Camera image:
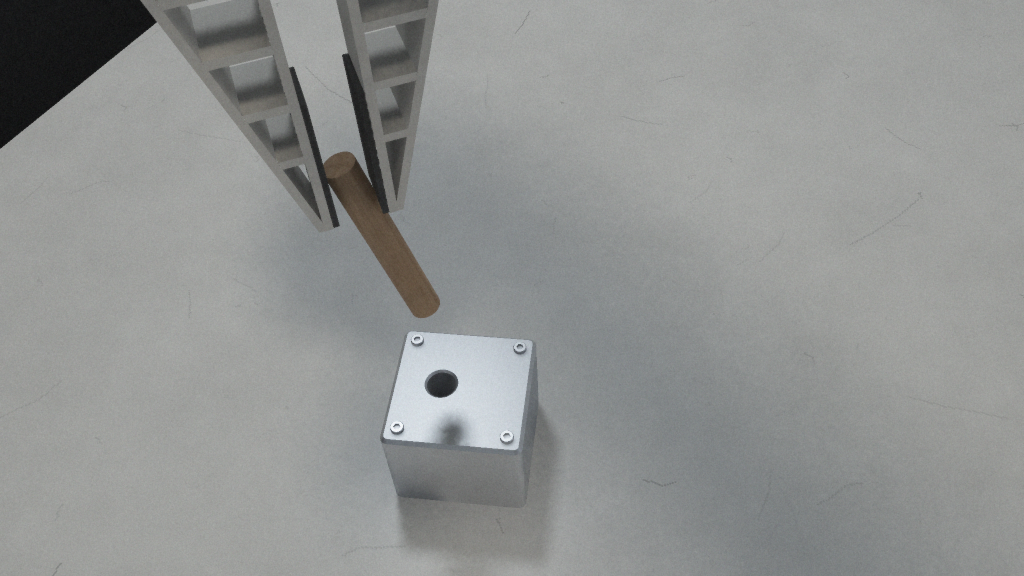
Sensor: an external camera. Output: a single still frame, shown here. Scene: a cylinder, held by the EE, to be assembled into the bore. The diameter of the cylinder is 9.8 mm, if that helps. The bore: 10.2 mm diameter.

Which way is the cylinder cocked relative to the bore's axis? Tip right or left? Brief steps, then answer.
Tip at (425, 305)
50 mm back along its center line: (360, 199)
If it were straight, that would be at (404, 193)
The difference has a component of 45.2 px left
At about 3.65 px/mm, that's 45.2 / 3.65 = 12.4 mm
Its back end leans asin(12.4 / 50) = 14° that way, so its tip points right
Answer: Right
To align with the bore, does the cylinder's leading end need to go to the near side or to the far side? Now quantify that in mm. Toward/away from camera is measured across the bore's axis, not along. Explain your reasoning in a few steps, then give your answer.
Tip at (425, 305), bore at (441, 383)
Gap along the axis ≈ 39.8 mm
Pushed straight in, it lands at (438, 376)
Its miss has a component of 7.8 px to the far side
Scale that way ≈ 2.38 px/mm
Offset = 7.8 / 2.38 = 3.3 mm
Answer: Near side, 3.3 mm
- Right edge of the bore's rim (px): (455, 380)
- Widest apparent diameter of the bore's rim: 30 px
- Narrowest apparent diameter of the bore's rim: 24 px
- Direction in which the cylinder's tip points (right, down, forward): [0.29, 0.60, 0.74]
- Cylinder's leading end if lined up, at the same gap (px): (428, 313)
